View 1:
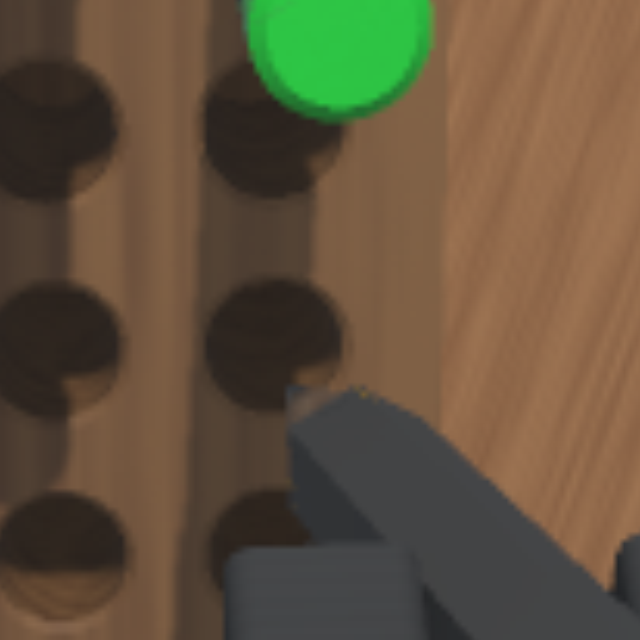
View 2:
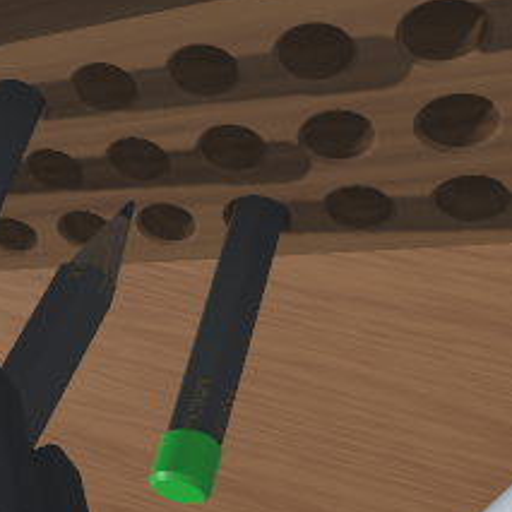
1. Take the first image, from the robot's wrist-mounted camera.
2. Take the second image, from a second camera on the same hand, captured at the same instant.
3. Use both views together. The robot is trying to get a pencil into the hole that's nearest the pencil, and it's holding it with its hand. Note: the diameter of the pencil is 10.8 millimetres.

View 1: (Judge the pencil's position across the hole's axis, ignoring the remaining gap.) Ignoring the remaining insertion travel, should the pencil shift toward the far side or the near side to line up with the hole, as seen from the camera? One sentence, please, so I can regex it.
It should shift toward the far side.

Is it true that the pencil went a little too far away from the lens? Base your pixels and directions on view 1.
No

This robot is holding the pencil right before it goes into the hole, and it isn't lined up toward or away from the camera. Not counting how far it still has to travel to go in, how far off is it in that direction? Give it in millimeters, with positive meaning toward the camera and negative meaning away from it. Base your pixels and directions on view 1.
+5.2 mm

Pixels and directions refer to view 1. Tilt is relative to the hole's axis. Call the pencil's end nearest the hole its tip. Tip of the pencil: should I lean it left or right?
Right.

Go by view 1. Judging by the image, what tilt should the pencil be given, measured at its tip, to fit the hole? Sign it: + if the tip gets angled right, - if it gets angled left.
9°

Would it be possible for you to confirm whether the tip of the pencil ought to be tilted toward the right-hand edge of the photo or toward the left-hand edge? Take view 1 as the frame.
It ought to be tilted toward the right-hand edge.

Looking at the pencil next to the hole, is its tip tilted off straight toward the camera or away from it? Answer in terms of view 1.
Its tip is tilted off away from the camera.

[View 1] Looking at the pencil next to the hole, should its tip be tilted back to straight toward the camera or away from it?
Its tip should be tilted back toward the camera.

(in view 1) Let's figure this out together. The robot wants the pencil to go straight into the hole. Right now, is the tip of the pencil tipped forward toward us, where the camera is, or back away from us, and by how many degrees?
Back away from us, 2 degrees.
